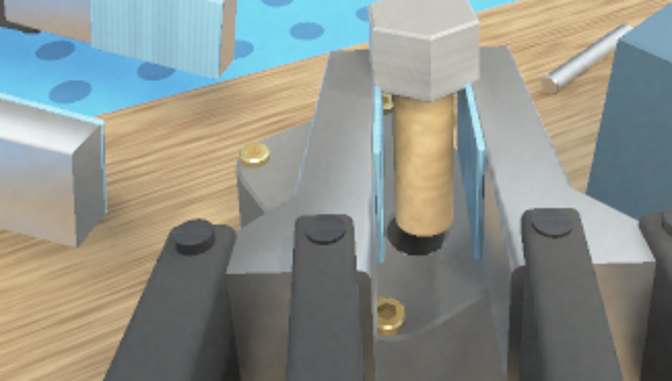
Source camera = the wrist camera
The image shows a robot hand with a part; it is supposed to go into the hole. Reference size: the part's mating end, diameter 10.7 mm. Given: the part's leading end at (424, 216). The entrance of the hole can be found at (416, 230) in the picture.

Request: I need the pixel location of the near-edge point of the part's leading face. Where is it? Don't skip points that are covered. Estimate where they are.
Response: (422, 236)
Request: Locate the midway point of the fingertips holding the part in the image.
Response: (419, 96)
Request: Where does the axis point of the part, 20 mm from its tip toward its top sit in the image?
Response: (423, 123)
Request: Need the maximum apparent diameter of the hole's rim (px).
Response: 59
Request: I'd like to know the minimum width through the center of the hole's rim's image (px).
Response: 44
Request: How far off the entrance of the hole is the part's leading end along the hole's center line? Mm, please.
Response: 9.5 mm
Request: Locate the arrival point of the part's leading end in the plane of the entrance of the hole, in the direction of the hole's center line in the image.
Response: (421, 253)
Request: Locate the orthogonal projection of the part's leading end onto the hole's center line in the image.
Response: (418, 194)
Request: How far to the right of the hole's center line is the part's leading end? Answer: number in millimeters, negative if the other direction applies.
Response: +1.4
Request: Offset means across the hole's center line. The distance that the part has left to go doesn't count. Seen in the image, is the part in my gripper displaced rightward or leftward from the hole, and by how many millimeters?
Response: Rightward, 1.4 mm
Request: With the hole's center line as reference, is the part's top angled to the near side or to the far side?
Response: far side
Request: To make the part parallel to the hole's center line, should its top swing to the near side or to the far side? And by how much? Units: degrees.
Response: 6° to the near side
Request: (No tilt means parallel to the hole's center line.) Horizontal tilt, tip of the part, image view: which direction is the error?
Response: Right
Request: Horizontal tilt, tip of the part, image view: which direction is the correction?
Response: Left
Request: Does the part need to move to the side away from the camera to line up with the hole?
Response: Yes
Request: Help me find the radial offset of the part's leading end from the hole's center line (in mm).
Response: 5.9
